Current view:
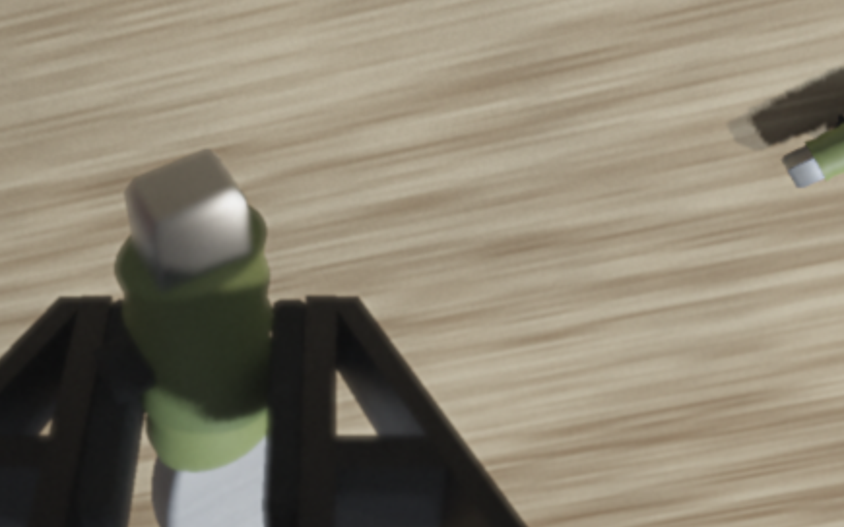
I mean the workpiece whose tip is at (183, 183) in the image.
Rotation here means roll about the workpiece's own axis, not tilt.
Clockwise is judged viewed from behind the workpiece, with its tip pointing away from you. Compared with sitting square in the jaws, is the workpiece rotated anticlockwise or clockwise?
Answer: clockwise

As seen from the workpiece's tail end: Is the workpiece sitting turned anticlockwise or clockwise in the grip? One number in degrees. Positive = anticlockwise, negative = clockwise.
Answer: -30

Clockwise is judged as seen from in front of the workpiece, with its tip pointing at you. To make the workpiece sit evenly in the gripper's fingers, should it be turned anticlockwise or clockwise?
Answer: clockwise
